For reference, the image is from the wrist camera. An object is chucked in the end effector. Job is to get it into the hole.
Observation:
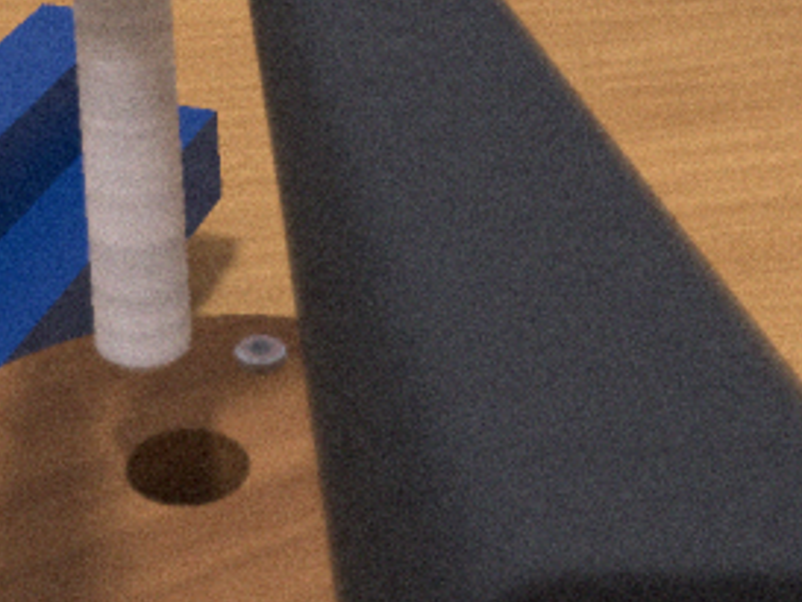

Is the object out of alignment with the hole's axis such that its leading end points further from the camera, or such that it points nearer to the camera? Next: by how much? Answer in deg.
Nearer, 2 deg
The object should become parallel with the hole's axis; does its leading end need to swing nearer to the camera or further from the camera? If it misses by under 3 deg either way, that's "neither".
neither
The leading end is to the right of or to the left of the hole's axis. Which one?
Left
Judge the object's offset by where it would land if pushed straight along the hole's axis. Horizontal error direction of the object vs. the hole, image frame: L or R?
L
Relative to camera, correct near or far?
Near
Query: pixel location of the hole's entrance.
(187, 466)
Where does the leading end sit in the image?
(144, 354)
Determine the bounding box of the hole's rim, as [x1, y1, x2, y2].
[125, 428, 249, 506]
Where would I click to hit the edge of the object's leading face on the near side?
(145, 372)
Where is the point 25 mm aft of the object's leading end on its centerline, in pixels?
(127, 79)
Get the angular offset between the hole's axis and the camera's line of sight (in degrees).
55 deg
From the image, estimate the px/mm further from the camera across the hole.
7.3
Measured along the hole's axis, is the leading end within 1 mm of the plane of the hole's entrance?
No
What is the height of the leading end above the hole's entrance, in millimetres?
10 mm
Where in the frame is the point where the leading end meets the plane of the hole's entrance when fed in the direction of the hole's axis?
(152, 453)
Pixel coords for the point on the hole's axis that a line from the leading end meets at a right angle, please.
(180, 365)
